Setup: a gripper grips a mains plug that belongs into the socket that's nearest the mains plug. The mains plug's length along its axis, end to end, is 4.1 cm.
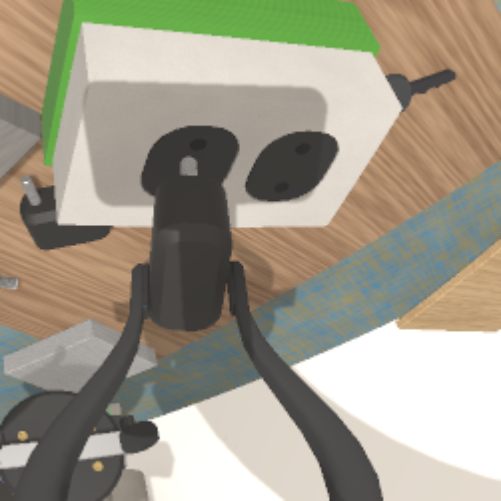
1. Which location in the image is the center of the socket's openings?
[189, 165]
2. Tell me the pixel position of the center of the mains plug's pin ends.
[185, 190]
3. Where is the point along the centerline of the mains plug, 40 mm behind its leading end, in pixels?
[189, 285]
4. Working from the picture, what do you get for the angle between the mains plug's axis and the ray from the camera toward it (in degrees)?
34°
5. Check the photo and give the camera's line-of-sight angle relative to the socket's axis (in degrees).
51°
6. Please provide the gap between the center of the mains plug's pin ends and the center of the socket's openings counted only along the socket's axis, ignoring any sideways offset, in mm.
14.1 mm
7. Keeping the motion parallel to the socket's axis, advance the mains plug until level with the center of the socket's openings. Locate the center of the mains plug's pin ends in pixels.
[176, 154]
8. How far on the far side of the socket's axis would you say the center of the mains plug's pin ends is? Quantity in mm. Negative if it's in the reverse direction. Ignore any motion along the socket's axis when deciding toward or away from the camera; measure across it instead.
-6.8
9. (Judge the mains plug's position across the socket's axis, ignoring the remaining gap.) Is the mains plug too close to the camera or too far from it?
Too close
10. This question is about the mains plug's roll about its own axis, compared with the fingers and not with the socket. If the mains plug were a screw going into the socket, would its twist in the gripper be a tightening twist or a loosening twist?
It would be a tightening twist of 7 degrees.
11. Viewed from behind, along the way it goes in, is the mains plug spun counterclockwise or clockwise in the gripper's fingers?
clockwise
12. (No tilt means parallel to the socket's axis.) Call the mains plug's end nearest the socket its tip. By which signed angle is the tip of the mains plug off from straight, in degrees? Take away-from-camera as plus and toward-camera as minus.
+19°
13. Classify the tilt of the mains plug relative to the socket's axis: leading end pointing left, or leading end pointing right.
Right
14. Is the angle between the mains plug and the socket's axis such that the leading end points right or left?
Right
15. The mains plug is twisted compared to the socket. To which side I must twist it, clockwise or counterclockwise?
Clockwise
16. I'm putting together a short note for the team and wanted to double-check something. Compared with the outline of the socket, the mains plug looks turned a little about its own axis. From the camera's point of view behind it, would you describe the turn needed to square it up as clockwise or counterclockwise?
Clockwise
